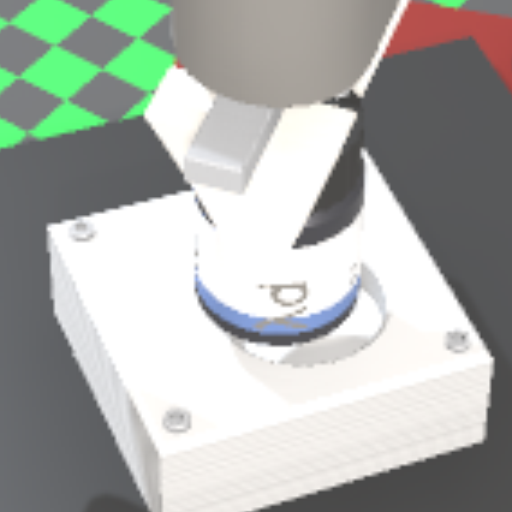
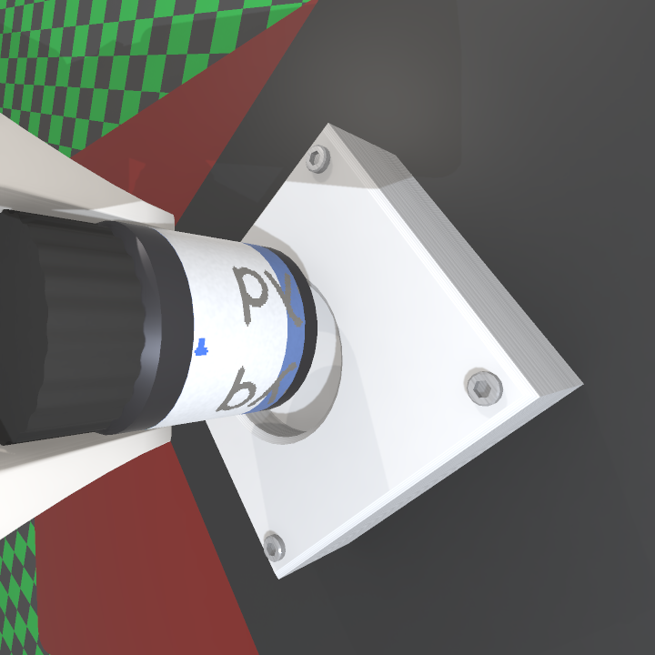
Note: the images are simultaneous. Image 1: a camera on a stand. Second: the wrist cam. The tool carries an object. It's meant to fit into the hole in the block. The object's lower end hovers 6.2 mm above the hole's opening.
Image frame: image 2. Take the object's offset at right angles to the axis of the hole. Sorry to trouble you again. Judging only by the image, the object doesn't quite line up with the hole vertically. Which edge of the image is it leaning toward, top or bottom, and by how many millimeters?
Top, 5.9 mm

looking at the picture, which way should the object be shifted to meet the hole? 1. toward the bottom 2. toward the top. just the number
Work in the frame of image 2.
1

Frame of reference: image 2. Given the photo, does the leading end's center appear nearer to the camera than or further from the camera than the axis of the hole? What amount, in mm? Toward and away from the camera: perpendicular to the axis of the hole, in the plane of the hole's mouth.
3.4 mm nearer

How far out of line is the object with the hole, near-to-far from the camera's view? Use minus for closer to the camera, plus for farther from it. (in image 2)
-3.4 mm

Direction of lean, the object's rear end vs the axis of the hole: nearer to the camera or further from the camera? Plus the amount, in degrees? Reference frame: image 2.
0°
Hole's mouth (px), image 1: (300, 296)
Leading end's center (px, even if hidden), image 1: (277, 292)
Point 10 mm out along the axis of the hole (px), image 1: (301, 262)
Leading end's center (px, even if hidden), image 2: (263, 328)
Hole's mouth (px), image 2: (273, 356)
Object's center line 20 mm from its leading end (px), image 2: (178, 328)
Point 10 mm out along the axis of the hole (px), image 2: (238, 358)
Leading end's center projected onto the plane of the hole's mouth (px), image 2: (284, 328)
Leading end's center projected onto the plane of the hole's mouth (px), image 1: (276, 313)
